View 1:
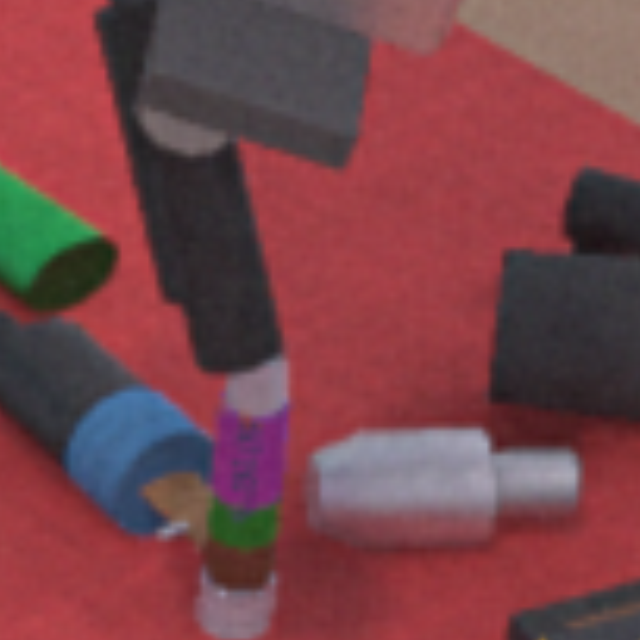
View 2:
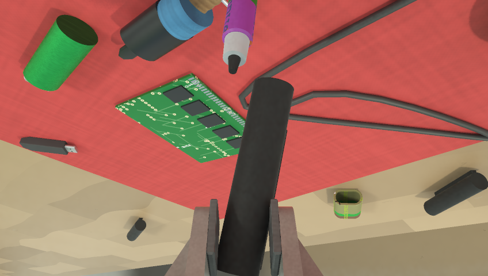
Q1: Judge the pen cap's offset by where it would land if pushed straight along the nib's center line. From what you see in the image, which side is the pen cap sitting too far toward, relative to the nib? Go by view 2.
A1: The right
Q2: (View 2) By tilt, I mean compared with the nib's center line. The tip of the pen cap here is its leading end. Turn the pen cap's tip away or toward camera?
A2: away
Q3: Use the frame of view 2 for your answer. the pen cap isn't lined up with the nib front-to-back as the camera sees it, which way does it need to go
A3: forward, toward the camera
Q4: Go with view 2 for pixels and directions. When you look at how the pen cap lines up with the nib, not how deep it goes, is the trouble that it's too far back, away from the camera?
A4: Yes
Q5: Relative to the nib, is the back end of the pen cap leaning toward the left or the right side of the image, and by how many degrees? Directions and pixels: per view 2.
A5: Toward the left side, 6 degrees
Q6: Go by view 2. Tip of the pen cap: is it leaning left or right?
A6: Right.
